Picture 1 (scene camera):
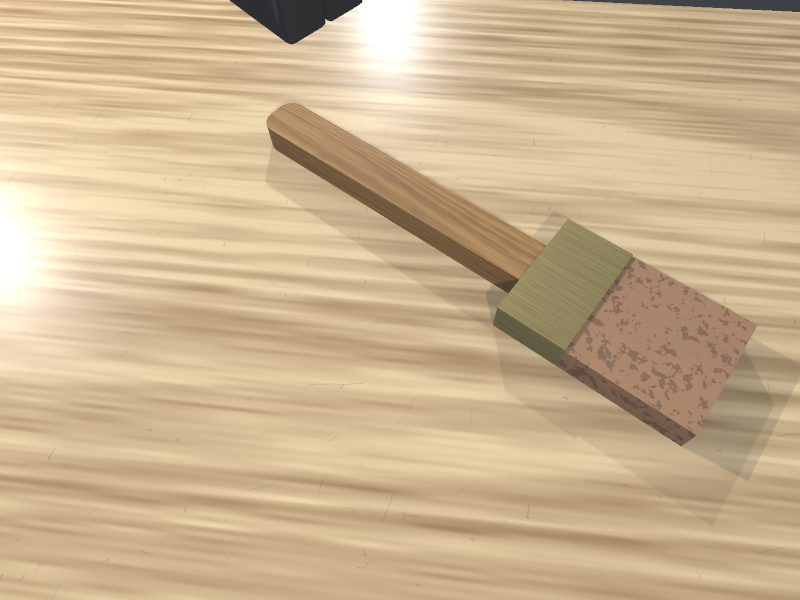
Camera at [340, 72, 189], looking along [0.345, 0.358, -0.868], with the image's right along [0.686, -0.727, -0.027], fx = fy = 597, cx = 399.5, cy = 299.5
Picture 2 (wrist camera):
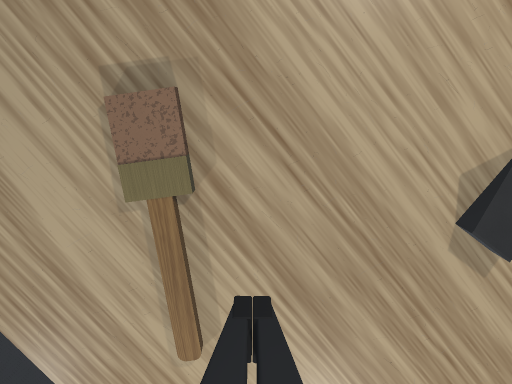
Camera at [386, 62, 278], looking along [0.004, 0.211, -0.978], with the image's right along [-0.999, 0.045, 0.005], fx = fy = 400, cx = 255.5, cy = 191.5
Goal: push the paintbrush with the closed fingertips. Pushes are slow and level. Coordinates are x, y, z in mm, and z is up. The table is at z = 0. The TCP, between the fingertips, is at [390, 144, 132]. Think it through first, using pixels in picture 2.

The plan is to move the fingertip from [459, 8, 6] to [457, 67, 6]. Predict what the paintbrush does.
Center of mass: [162, 204]
Path: [134, 25] to [147, 118]
Looking along the push, its line passes 2 mm right of the center of mass.
That leaves almost no lever to turn it.
Answer: It slides along with almost no turn.
